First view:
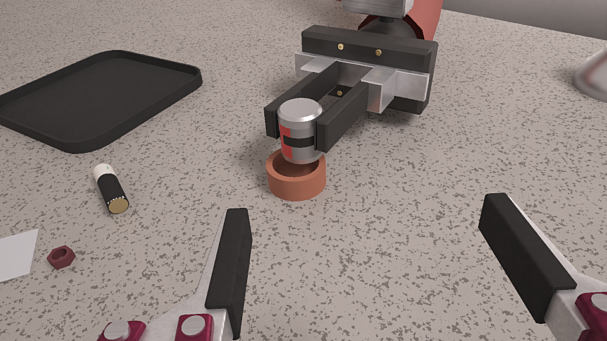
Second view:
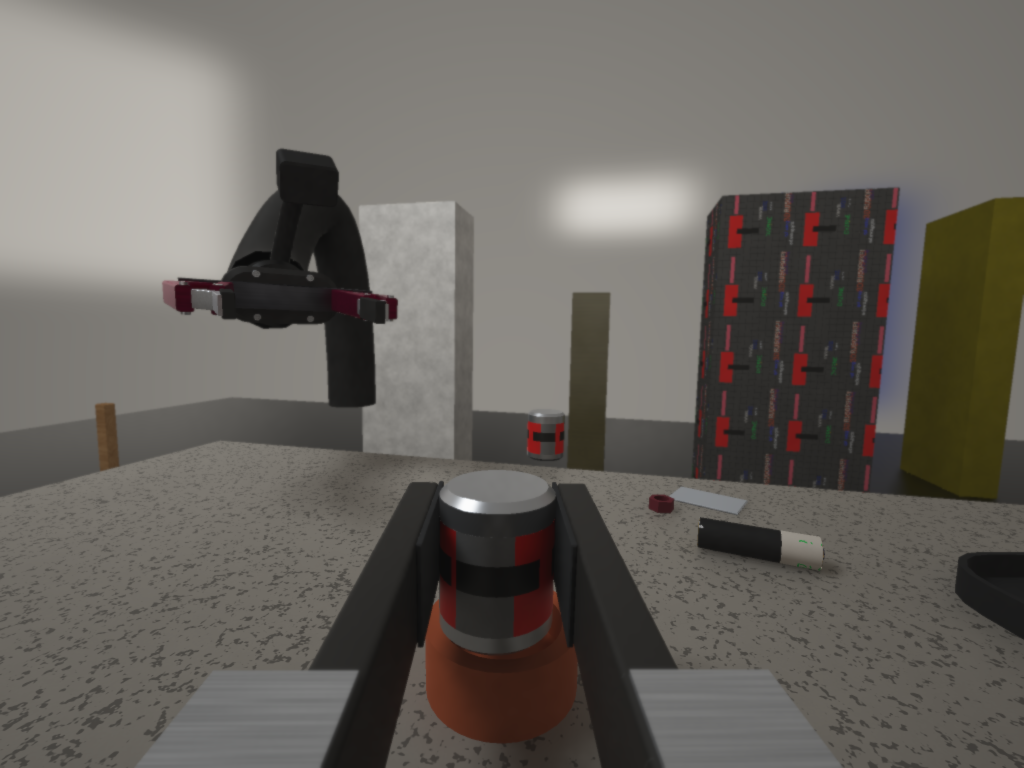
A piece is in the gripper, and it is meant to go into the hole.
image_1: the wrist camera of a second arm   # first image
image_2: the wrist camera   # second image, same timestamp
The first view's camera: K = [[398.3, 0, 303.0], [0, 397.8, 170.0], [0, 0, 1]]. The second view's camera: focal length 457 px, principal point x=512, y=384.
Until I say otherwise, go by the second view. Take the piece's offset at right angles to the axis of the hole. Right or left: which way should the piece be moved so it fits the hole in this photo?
right
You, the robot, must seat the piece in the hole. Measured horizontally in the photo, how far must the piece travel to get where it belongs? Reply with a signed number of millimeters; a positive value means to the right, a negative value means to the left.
+1.8 mm
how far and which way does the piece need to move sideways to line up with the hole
1.8 mm right
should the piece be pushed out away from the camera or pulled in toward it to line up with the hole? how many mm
pushed out away from the camera, 7.4 mm
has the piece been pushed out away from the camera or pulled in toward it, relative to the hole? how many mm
pulled in toward the camera, 7.4 mm
